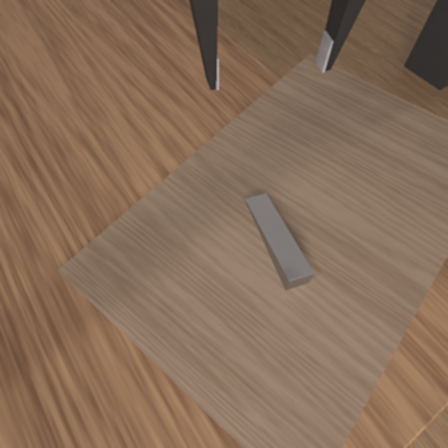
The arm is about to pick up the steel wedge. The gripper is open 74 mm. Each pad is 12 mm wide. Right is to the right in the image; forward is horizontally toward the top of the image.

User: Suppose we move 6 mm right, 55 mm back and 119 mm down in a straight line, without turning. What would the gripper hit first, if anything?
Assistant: Nothing
